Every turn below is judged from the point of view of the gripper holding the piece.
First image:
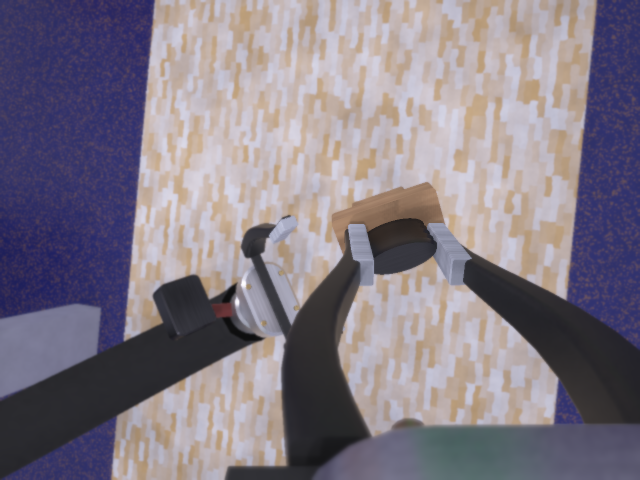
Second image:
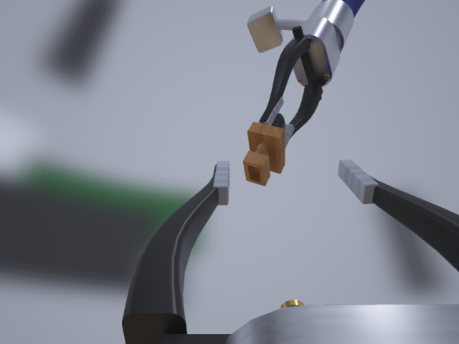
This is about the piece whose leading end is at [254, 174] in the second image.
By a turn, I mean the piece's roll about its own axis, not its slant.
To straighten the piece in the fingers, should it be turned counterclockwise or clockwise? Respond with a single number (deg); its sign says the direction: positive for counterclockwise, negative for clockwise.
-19

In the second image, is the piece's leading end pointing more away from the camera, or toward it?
Toward
